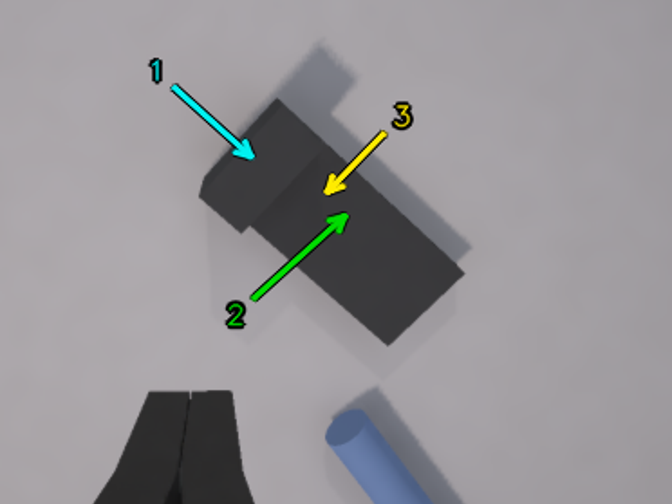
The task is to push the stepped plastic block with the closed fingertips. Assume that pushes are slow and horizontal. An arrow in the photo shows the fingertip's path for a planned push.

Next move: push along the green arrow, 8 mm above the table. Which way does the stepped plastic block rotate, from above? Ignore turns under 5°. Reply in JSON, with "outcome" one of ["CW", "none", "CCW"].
{"outcome": "CCW"}
